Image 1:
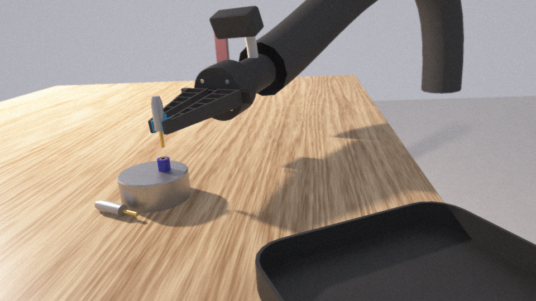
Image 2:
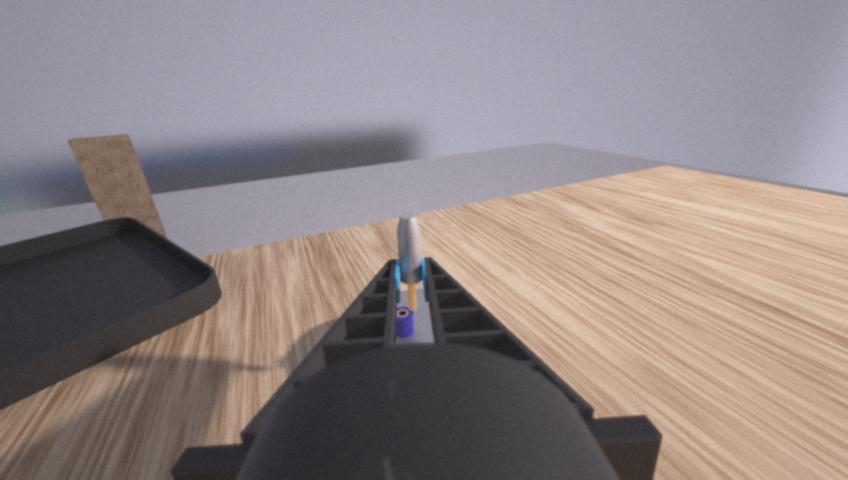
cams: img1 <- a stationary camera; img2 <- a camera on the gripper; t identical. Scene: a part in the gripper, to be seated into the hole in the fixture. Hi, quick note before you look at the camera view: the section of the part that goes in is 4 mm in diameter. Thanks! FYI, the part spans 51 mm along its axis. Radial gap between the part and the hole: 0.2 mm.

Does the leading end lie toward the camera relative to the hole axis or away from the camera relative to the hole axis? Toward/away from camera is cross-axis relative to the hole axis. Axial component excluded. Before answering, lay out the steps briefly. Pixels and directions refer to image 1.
Image 1: leading end at (162, 147), hole at (163, 158)
Image 2: leading end at (412, 309), hole at (402, 313)
Let g be the gap along the axis, d the offset away from image 1's camera, and s the offset to the right in image 1
s ≈ 1.3 mm
In image 1 it looks 10.9 mm out along the axis: 0.95 g + 0.31 d = 10.9
In image 2 it looks 1.6 mm out along the axis: 0.8 g - 0.45 d - 0.4 s = 1.6
Solving: g = 8.2 mm, d = 9.9 mm
Answer: Away

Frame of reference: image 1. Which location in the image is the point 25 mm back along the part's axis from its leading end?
(159, 122)

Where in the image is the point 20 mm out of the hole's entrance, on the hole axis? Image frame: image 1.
(160, 138)

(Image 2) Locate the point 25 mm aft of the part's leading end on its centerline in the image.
(410, 266)

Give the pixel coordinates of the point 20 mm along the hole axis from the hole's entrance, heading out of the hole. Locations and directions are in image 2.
(400, 281)

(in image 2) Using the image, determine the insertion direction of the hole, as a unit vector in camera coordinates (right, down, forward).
[0.04, 0.91, 0.40]

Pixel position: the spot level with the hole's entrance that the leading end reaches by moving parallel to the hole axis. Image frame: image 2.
(413, 322)

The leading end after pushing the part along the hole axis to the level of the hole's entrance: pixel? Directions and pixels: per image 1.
(164, 155)

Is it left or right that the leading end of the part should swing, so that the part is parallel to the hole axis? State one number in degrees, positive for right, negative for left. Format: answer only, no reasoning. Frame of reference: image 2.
0
